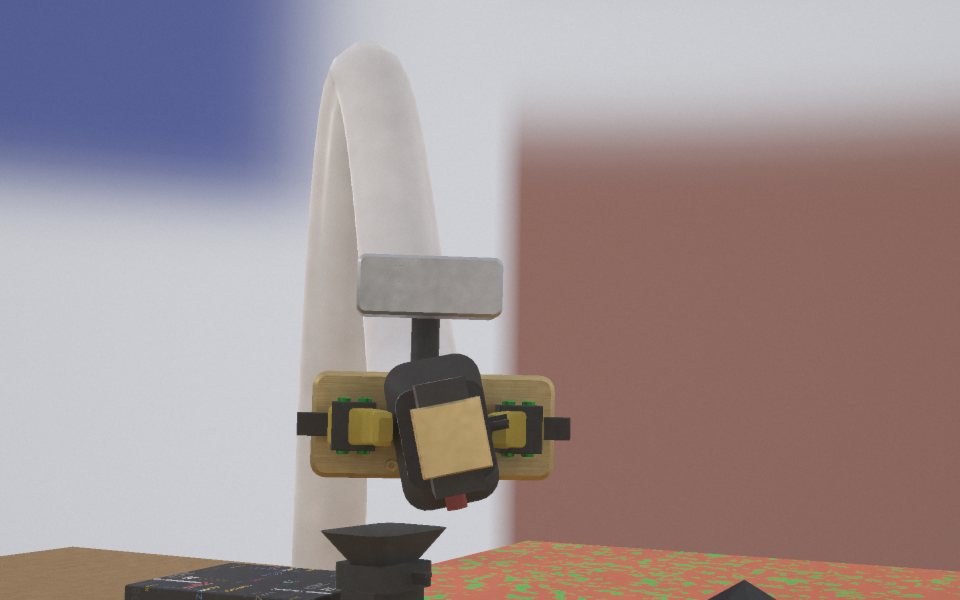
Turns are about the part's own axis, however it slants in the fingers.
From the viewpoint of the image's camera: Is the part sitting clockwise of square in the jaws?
No
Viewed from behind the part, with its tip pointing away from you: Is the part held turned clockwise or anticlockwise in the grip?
Clockwise
